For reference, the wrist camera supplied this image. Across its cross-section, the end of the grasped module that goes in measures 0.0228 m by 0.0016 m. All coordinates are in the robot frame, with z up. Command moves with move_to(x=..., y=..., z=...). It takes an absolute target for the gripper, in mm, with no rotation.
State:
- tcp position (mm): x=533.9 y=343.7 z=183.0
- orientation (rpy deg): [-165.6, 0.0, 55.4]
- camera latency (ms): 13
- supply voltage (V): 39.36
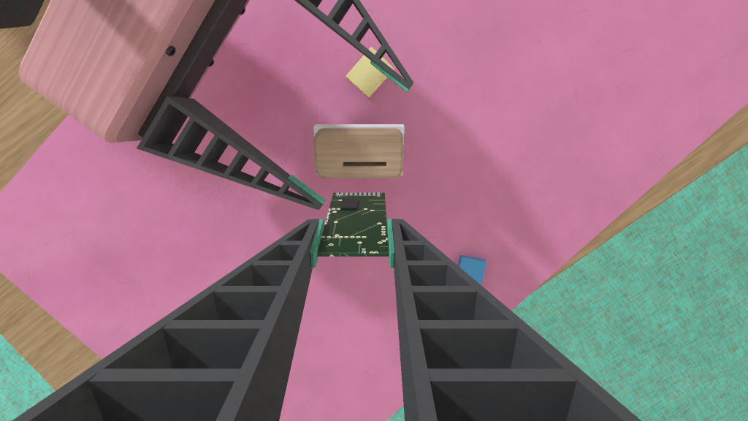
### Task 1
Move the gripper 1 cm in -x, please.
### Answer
move_to(x=523.9, y=343.7, z=183.0)
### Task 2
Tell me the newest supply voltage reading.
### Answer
39.36 V
